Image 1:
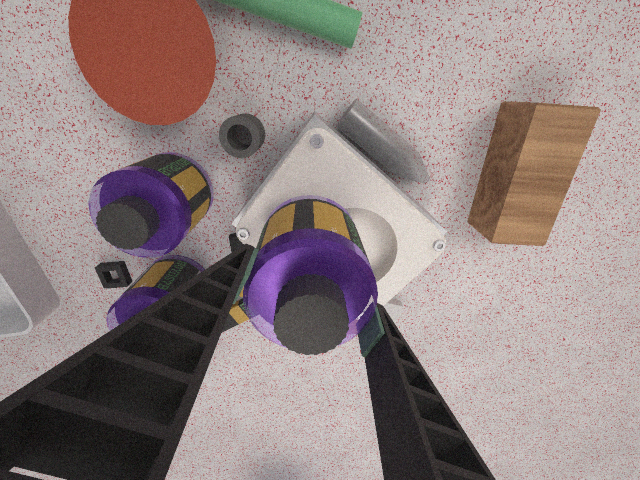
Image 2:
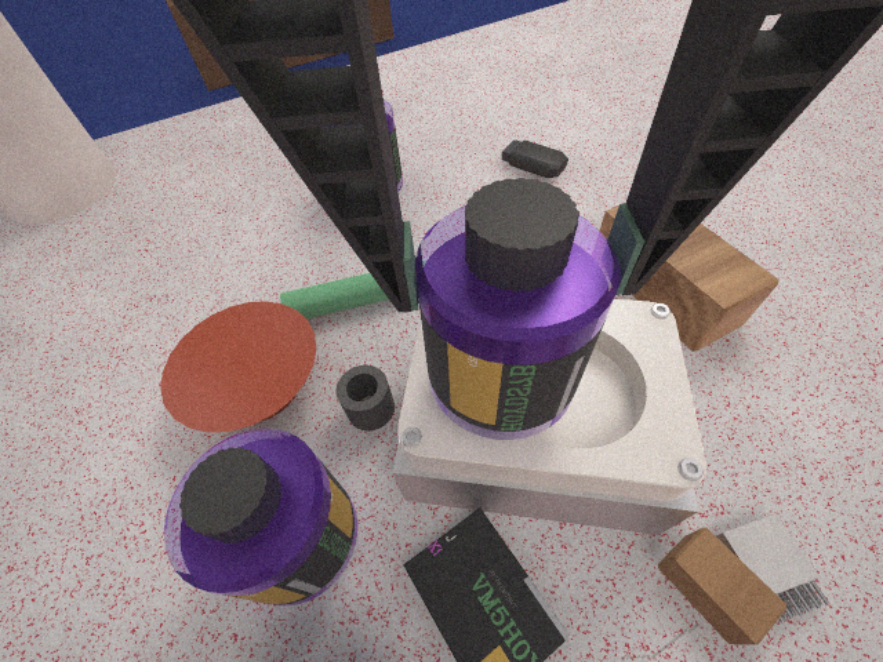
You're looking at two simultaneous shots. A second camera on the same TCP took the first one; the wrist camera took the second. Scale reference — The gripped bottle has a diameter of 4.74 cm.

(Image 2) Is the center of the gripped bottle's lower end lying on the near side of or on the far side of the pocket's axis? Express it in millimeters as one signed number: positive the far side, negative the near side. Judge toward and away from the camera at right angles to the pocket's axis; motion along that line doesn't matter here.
-10.0
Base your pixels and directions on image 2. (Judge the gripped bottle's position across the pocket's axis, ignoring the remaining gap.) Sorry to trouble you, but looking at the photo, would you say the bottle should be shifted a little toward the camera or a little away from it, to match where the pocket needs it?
away
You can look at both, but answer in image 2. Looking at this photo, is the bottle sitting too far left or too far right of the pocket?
It's sitting too far left.
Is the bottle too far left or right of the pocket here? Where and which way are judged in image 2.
left
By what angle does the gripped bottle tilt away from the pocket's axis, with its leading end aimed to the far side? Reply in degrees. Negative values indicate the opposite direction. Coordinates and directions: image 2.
-1.5
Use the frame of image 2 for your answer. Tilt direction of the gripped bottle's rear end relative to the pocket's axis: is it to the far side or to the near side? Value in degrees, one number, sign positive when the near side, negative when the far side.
-1.5
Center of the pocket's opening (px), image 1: [351, 251]
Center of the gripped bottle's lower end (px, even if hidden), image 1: [309, 239]
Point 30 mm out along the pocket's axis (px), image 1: [358, 281]
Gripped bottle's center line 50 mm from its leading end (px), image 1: [310, 297]
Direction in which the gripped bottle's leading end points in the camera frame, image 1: [-0.04, -0.41, 0.91]
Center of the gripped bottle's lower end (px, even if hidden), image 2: [500, 374]
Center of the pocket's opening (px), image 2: [570, 378]
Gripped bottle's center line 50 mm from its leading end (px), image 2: [514, 263]
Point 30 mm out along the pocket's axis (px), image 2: [589, 327]
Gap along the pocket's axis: 8.2 mm
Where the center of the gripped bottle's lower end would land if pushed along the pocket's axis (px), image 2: [499, 386]
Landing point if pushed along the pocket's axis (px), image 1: [310, 233]
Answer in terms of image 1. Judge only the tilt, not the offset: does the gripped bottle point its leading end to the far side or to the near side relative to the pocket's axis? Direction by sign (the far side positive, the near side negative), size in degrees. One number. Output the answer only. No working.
0.6
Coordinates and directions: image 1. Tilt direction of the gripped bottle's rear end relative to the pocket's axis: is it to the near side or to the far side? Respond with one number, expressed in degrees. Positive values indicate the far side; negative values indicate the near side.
-0.6
